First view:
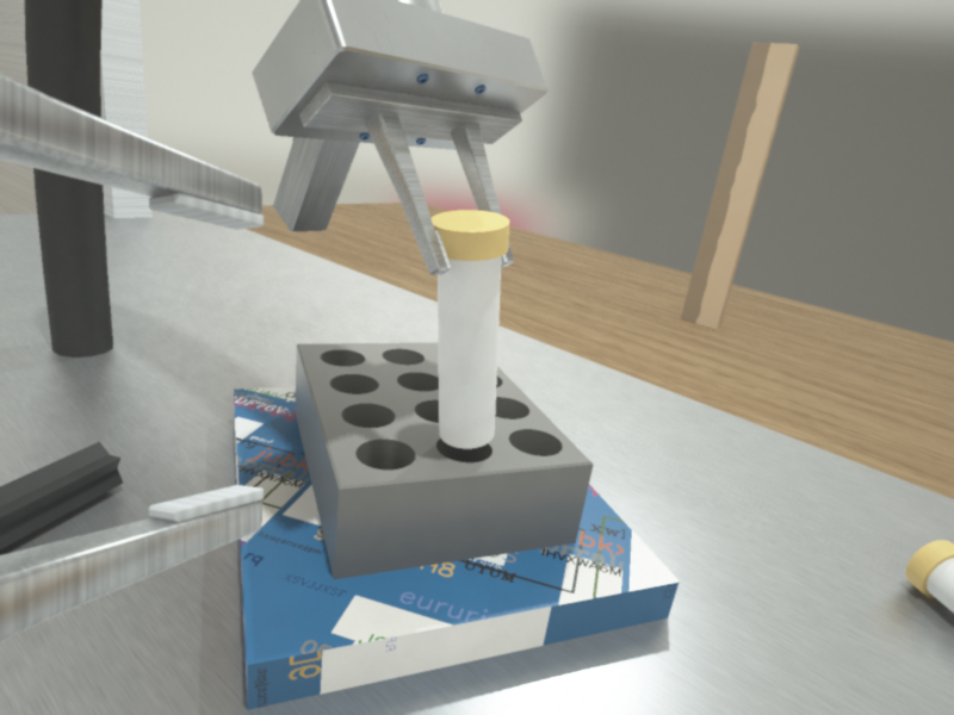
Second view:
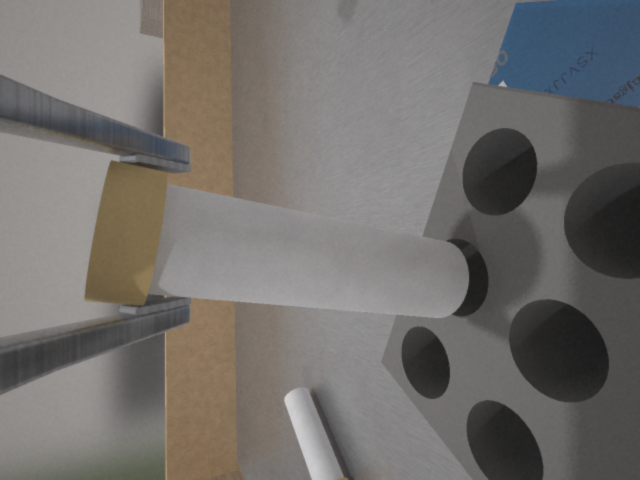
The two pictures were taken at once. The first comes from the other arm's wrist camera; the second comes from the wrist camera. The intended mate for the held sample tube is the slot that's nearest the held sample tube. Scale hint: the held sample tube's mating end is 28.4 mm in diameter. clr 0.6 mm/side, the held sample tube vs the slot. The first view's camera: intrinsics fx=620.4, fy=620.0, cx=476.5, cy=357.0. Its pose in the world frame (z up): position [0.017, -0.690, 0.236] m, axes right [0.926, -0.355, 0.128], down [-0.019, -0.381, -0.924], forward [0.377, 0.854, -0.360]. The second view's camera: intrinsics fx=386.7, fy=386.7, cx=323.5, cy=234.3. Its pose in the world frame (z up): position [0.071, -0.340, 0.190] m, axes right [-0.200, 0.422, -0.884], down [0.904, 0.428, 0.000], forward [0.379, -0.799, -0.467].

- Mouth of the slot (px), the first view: (464, 447)
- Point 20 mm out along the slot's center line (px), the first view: (469, 413)
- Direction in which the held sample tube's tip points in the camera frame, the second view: [0.87, 0.16, 0.46]
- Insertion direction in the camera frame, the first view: [-0.13, 0.92, 0.36]
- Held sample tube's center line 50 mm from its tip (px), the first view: (468, 347)
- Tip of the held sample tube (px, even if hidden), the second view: (440, 279)
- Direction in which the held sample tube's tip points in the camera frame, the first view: [-0.02, 0.88, 0.47]
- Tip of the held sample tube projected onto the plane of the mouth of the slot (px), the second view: (456, 278)
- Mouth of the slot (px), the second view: (456, 277)
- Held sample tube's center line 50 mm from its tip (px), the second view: (322, 262)
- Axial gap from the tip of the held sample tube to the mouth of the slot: 8.2 mm
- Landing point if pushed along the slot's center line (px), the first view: (464, 447)
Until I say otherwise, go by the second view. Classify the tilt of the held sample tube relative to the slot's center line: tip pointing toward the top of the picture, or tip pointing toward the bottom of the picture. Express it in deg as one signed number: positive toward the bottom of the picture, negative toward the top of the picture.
+9
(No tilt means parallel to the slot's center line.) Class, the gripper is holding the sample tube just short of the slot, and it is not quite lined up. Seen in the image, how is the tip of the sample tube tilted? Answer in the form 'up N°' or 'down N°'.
down 9°
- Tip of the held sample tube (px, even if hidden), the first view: (466, 433)
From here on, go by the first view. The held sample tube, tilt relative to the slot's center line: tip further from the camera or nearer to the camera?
Further
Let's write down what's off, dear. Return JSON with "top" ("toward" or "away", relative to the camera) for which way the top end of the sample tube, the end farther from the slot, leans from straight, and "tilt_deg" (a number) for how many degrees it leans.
{"top": "toward", "tilt_deg": 7}
